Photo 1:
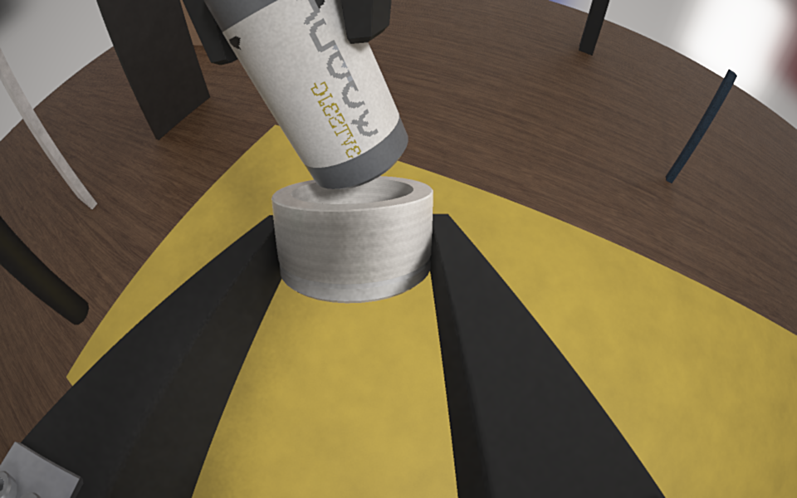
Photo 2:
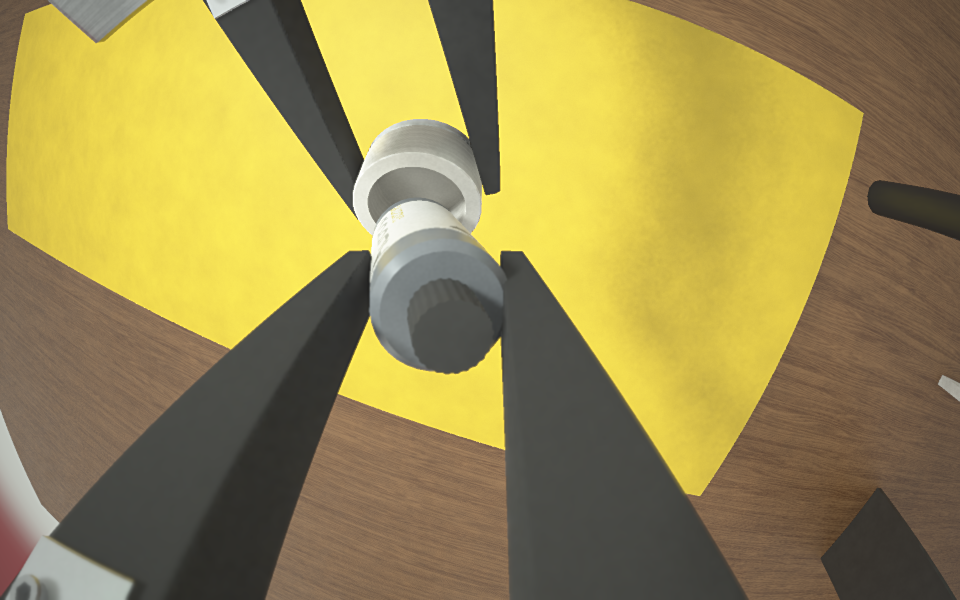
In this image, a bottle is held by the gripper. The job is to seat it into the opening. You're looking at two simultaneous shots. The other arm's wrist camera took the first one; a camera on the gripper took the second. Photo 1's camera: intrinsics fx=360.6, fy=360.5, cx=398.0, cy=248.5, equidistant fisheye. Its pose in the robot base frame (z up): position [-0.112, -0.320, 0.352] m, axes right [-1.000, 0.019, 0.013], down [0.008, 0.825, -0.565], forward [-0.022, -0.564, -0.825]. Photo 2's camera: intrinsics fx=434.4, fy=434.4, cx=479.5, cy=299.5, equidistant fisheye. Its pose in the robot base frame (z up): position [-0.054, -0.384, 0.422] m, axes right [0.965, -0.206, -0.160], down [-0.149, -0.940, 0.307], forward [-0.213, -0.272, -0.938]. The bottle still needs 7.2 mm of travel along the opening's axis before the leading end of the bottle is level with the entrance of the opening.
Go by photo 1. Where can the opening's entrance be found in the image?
(352, 189)
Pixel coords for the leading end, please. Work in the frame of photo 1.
(362, 159)
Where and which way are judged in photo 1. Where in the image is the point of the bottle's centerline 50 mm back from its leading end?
(280, 5)
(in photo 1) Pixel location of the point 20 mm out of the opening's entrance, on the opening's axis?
(350, 116)
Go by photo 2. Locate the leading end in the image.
(416, 240)
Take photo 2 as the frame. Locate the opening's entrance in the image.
(416, 207)
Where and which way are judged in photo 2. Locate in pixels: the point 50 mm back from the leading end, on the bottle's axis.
(434, 289)
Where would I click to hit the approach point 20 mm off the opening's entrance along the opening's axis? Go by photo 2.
(408, 248)
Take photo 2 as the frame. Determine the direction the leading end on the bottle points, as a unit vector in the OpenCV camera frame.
[-0.22, -0.36, 0.91]
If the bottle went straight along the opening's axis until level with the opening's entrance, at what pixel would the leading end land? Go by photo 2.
(418, 226)
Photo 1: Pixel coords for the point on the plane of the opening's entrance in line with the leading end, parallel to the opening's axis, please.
(362, 183)
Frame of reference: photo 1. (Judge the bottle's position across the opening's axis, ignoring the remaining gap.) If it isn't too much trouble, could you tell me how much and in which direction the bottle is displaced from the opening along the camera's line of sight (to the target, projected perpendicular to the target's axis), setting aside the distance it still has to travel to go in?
8.0 mm away from the camera
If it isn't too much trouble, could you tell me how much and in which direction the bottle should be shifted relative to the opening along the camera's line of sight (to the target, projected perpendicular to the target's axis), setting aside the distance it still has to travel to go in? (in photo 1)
8.0 mm toward the camera
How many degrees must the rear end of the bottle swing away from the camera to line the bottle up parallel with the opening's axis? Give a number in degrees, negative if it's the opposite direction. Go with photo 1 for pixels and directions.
24
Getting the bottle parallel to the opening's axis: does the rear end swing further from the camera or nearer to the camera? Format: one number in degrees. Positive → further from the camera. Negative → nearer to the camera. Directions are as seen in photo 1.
24
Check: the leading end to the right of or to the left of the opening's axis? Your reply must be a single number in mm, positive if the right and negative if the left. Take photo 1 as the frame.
3.0
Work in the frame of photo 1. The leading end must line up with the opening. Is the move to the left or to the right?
left
